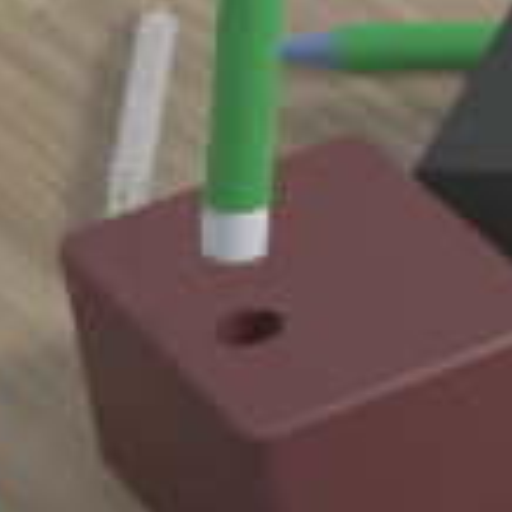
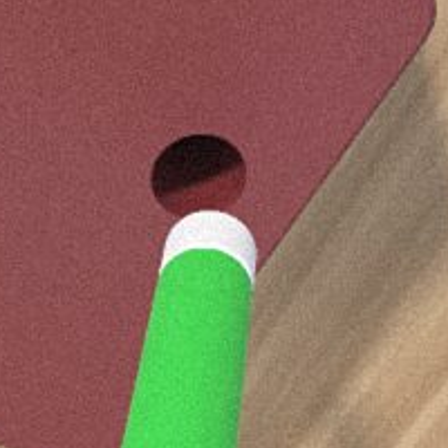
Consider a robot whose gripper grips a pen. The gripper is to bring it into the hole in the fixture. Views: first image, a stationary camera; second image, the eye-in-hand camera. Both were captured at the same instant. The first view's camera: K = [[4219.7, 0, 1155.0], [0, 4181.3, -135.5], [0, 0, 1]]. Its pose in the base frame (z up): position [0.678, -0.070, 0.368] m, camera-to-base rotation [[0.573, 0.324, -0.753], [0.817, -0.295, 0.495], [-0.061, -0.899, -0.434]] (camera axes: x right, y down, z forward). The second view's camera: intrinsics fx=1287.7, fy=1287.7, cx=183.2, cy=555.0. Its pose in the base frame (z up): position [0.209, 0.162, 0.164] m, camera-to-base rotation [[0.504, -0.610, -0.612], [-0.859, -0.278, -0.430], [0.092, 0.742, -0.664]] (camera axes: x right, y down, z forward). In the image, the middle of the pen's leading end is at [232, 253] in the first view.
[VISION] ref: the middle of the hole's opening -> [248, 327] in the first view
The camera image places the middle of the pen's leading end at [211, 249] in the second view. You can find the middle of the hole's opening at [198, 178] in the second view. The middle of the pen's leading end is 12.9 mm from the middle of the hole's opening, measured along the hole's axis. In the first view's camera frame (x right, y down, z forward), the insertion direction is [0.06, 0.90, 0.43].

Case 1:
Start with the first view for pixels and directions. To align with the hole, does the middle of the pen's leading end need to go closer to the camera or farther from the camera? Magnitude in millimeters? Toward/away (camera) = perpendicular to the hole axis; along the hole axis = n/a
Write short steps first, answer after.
The first view: leading end at [232, 253], hole at [248, 327]
The second view: leading end at [211, 249], hole at [198, 178]
Let g be the gap along the axis, d the offset away from the first view's camera, and s the offset to the right in the first view
s ≈ -0.3 mm
In the first view it looks 11.3 mm out along the axis: 0.86 g + 0.51 d = 11.3
In the second view it looks -0.1 mm across the axis (right is positive): -0.86 d - 0.52 s = -0.1
Solving: g = 13.0 mm, d = 0.3 mm
Answer: closer, 0.3 mm
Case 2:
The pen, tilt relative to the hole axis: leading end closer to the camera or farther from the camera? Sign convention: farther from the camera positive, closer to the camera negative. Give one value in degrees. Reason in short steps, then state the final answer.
If it were straight, the pen would be seen about 61° from end-on
It's seen about 64° from end-on
Its tail end leans 64 - 61 = 3° farther from the camera, so its leading end points closer to the camera
Answer: -3
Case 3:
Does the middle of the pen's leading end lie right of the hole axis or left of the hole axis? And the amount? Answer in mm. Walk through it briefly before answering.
Leading end at [232, 253], hole at [248, 327]
Gap along the axis ≈ 12.9 mm
Pushed straight in, it lands at [246, 327]
Its miss has a component of 1.9 px left
Scale that way ≈ 6.86 px/mm
Offset = 1.9 / 6.86 = 0.3 mm
Answer: left, 0.3 mm
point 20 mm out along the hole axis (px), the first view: [227, 213]
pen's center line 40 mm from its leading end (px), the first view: [250, 7]
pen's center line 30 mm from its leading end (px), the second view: [185, 412]
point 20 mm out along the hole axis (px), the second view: [218, 287]
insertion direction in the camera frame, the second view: [-0.09, -0.74, 0.66]
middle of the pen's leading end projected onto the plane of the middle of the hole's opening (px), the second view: [198, 180]
